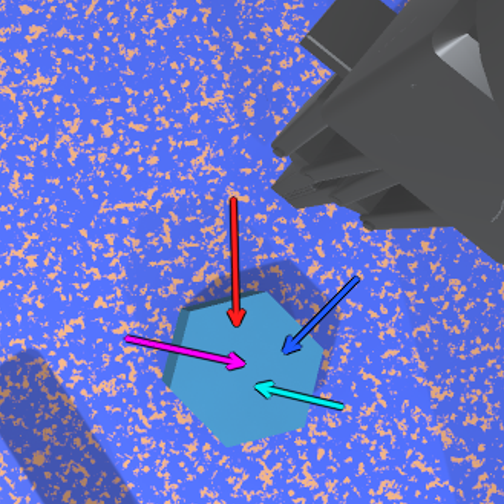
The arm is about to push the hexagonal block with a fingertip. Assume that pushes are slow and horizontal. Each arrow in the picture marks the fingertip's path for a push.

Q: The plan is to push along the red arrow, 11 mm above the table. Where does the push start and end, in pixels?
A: From (233, 199) to (236, 323)

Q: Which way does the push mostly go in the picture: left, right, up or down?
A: down

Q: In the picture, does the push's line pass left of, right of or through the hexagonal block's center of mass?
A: Through it

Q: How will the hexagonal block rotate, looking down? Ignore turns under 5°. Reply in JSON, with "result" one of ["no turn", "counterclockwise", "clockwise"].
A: {"result": "no turn"}
